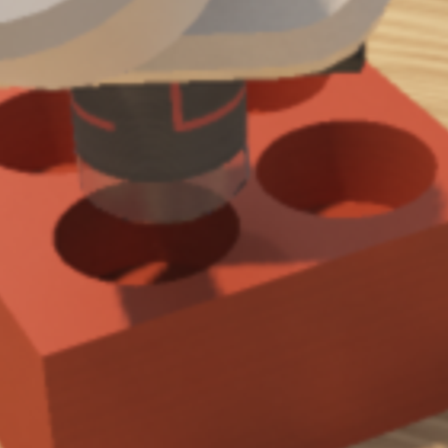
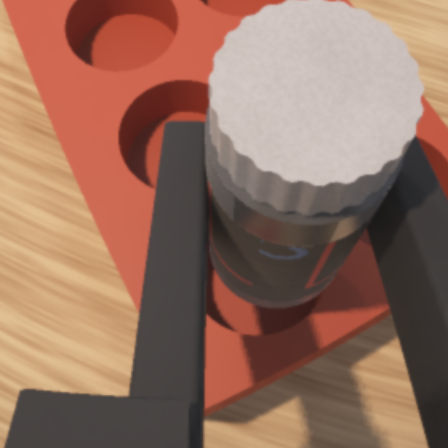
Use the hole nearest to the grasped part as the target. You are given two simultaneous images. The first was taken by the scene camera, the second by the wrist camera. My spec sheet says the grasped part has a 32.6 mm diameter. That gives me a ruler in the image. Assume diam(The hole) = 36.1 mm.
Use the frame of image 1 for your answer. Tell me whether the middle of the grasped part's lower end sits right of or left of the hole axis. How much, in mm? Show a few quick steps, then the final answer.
Bottom at (164, 181), hole at (146, 230)
Gap along the axis ≈ 8.9 mm
Pushed straight in, it lands at (168, 220)
Its miss has a component of 22.5 px right
Scale that way ≈ 5.21 px/mm
Offset = 22.5 / 5.21 = 4.3 mm
Answer: 4.3 mm right

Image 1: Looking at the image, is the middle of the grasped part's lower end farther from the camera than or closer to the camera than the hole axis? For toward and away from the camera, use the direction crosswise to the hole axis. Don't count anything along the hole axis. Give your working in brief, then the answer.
Image 1: bottom at (164, 181), hole at (146, 230)
Image 2: bottom at (275, 246), hole at (257, 267)
Let g be the gap along the axis, d the offset away from image 1's camera, and s the offset to the right in image 1
s ≈ 4.3 mm
In image 1 it looks 8.8 mm out along the axis: 0.83 g + 0.56 d = 8.8
In image 2 it looks 6.1 mm out along the axis: 0.26 g + 0.92 d + 0.3 s = 6.1
Solving: g = 8.7 mm, d = 2.8 mm
Answer: farther
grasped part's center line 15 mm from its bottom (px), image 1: (159, 114)
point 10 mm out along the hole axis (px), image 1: (142, 186)
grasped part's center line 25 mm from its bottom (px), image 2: (284, 213)
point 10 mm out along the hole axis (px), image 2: (260, 257)
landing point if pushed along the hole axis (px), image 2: (273, 255)
